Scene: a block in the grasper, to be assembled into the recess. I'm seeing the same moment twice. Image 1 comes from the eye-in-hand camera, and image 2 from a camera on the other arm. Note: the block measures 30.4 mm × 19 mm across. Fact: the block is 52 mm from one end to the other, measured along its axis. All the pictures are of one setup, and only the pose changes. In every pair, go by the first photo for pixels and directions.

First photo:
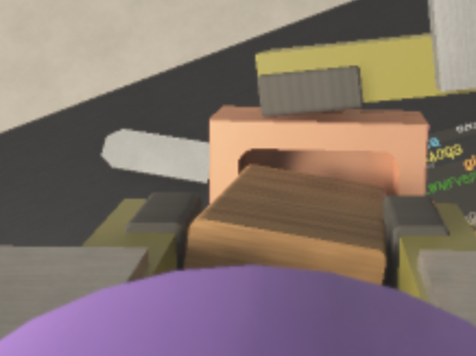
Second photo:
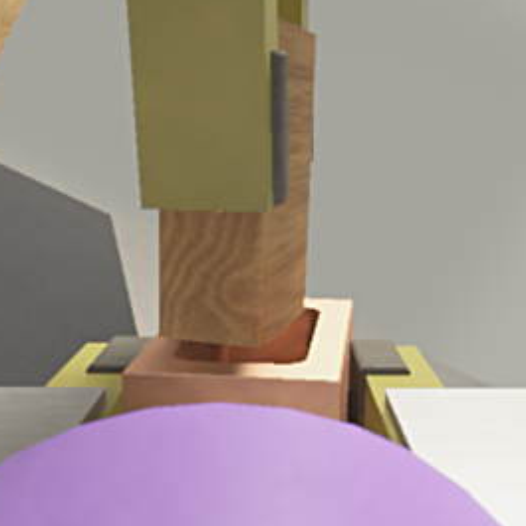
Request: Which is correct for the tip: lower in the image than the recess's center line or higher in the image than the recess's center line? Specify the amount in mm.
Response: 3 mm lower
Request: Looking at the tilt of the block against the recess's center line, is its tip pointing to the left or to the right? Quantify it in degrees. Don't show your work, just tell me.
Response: 3 degrees right
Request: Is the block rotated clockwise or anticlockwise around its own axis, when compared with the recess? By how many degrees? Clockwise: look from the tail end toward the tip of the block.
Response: 8 degrees clockwise
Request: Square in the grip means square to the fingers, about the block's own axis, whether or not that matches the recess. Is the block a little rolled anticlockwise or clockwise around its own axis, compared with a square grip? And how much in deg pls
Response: 8 degrees clockwise
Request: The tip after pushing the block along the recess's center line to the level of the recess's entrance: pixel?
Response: (309, 217)
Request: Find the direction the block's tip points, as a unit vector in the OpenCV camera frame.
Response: [0.00, -0.18, 0.98]

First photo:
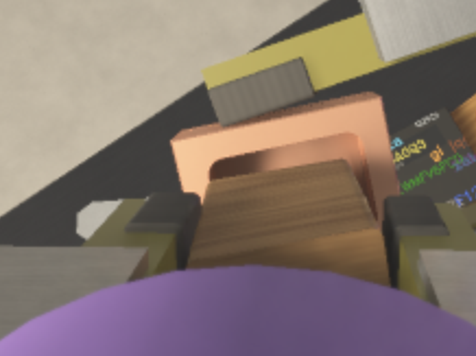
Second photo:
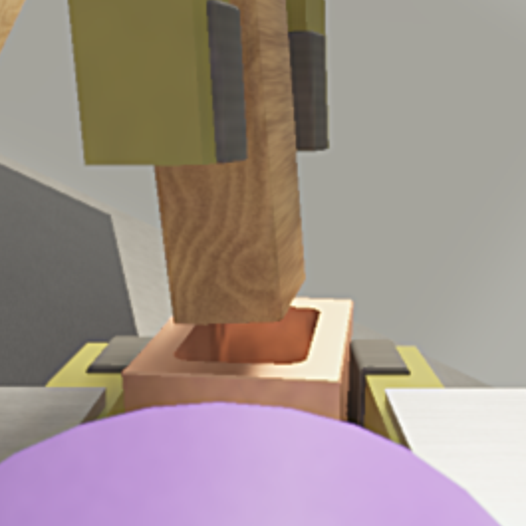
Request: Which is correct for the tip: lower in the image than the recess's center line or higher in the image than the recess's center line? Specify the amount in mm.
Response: 3 mm lower
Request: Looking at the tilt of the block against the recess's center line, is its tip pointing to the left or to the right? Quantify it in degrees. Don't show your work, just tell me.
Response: 1 degree left
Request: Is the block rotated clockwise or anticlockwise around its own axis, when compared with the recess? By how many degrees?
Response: 2 degrees clockwise
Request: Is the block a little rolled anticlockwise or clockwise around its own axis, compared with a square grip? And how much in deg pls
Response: 10 degrees anticlockwise
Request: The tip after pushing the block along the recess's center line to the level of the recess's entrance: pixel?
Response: (284, 207)
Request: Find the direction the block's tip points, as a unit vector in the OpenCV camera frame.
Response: [-0.14, -0.23, 0.96]

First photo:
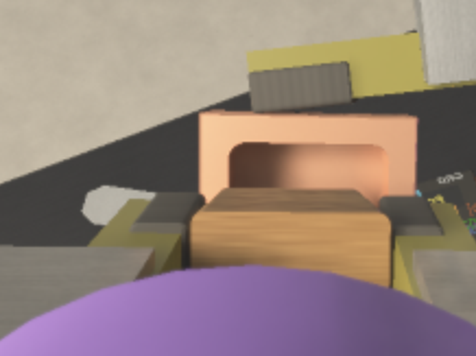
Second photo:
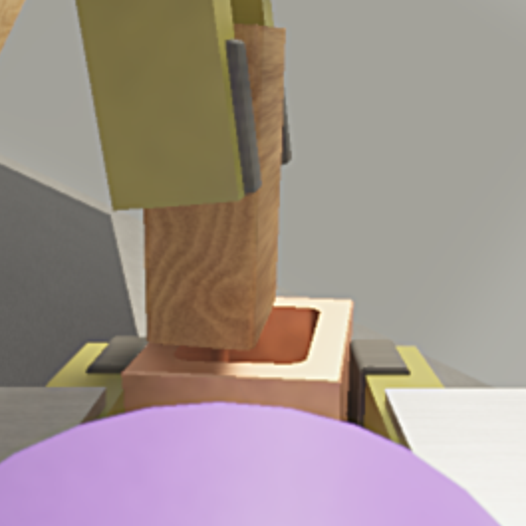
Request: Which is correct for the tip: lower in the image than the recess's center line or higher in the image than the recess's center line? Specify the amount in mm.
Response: 8 mm lower
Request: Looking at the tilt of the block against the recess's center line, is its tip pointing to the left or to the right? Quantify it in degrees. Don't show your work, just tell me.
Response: 2 degrees left
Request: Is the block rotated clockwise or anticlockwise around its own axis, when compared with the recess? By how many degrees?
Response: 0 degrees
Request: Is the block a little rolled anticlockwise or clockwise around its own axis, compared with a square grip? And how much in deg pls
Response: 0 degrees
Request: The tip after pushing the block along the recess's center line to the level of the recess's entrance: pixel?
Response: (289, 232)
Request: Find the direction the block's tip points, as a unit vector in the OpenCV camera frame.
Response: [-0.11, -0.06, 0.99]

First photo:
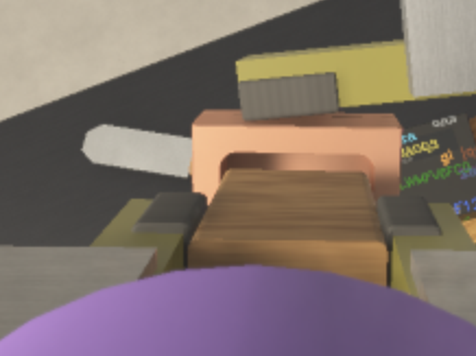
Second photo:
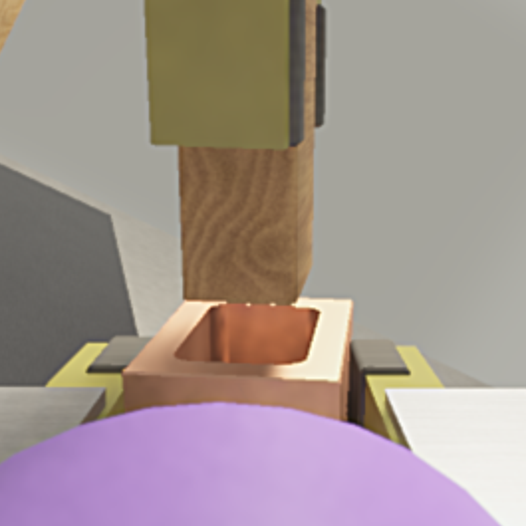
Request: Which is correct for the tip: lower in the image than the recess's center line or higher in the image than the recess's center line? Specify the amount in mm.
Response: 0 mm
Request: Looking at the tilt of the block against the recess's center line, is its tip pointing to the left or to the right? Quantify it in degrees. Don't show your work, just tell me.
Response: 0 degrees
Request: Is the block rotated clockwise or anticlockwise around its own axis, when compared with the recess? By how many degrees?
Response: 0 degrees
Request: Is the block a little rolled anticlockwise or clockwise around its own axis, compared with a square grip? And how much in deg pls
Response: 0 degrees
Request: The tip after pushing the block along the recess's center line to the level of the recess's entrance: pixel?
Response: (297, 203)
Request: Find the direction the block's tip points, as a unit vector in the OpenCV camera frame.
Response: [-0.08, -0.22, 0.97]

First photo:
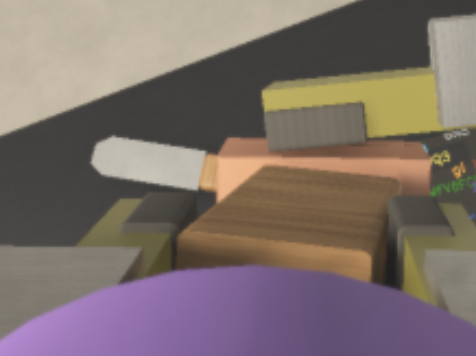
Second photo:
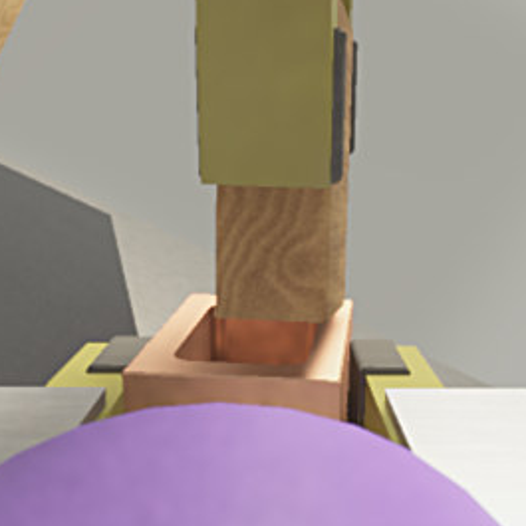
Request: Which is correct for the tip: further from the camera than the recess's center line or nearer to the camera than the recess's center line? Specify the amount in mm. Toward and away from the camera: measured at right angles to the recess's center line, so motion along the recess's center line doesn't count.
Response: 6 mm nearer
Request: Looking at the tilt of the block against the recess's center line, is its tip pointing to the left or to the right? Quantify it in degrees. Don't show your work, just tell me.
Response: 10 degrees right
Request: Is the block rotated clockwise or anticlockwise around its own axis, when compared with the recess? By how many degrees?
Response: 3 degrees clockwise
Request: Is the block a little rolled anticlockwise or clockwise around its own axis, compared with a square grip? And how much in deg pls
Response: 3 degrees clockwise
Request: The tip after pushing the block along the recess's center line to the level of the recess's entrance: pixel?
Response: (327, 209)
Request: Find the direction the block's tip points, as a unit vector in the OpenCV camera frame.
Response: [0.10, -0.22, 0.97]

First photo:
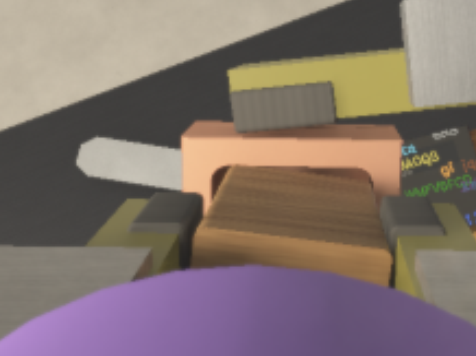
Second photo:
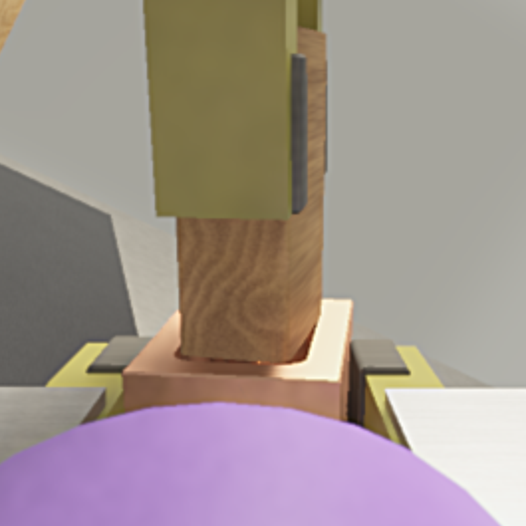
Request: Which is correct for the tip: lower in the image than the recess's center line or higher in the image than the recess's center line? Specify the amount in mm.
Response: 1 mm higher
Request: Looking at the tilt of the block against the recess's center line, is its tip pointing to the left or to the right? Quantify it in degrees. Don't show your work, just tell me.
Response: 0 degrees
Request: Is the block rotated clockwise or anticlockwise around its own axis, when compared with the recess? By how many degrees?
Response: 7 degrees clockwise
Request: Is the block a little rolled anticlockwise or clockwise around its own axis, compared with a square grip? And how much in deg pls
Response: 7 degrees clockwise
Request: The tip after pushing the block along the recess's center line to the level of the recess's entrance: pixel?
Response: (296, 215)
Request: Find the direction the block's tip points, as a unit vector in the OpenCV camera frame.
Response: [-0.08, -0.20, 0.98]
